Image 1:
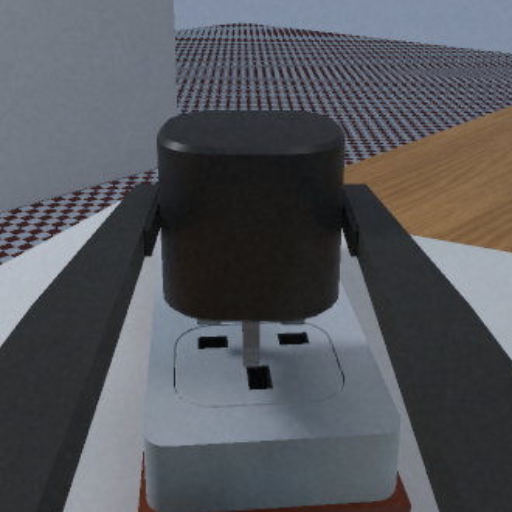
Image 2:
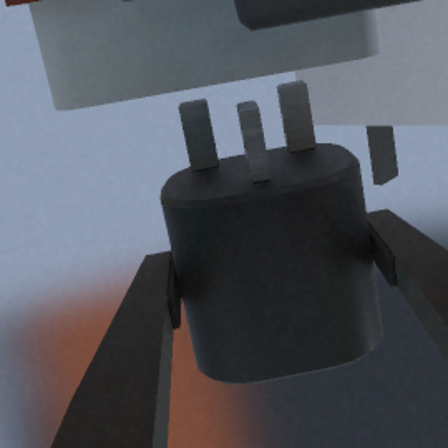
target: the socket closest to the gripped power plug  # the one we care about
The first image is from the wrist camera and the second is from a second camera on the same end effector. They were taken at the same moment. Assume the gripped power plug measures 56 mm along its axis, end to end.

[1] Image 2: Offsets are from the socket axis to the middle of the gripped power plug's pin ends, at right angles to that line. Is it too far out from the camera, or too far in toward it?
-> Too far in toward the camera, 3.0 mm.
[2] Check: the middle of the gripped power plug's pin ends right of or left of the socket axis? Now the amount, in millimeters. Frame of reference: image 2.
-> 1.5 mm right
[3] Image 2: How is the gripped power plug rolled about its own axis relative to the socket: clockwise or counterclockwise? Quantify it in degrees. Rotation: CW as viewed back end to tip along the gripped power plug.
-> 5 deg clockwise
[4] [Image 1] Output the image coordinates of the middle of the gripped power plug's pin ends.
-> (251, 341)
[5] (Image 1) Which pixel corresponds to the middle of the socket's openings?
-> (256, 360)
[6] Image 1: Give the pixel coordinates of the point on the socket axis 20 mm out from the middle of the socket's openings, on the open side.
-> (256, 291)
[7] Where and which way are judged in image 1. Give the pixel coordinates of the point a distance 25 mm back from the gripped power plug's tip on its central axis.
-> (251, 250)
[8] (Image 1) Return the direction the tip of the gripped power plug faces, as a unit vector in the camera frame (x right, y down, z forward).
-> [0.00, 0.95, 0.31]
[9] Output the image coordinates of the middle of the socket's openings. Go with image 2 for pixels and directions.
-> (230, 62)
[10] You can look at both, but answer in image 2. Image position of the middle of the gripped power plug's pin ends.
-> (244, 98)
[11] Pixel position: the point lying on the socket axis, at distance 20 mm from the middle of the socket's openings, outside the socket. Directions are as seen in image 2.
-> (247, 154)
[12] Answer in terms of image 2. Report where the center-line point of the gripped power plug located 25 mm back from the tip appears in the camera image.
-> (265, 212)
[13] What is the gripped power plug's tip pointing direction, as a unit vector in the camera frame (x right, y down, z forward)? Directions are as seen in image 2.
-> [-0.17, -0.94, -0.29]
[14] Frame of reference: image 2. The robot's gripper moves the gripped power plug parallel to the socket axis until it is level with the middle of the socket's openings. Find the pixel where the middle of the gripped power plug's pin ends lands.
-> (238, 62)
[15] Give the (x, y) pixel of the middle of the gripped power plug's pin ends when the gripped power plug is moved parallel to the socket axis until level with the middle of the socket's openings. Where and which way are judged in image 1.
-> (251, 367)
